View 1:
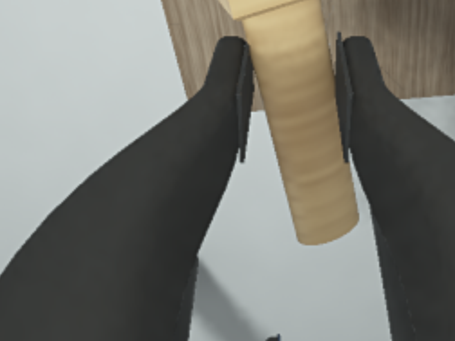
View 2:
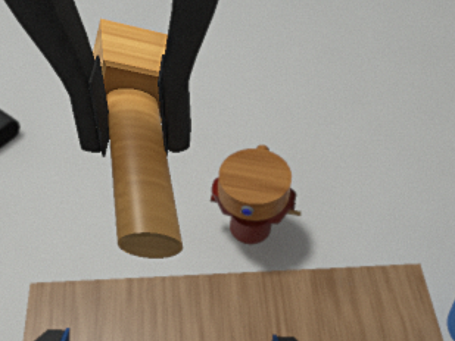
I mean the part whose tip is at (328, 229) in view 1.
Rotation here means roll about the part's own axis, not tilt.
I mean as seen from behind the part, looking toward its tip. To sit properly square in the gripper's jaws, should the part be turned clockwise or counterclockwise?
Clockwise
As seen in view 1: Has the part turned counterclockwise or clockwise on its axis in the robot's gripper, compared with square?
Counterclockwise
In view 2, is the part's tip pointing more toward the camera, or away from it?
Toward
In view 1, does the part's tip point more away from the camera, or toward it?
Away
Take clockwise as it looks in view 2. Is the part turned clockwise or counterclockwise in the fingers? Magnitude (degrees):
Clockwise, 20.5°
